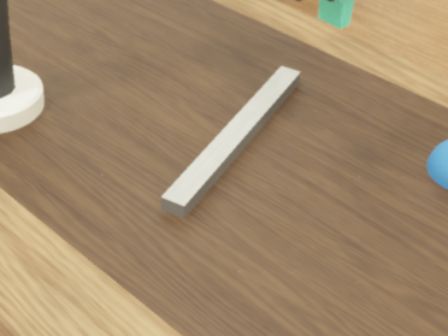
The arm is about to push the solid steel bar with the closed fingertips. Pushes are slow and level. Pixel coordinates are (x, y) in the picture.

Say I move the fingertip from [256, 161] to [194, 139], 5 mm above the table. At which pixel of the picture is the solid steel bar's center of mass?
[238, 133]

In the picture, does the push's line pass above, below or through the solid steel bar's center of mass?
Below it

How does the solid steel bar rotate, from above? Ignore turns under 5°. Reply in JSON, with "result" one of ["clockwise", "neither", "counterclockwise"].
{"result": "clockwise"}
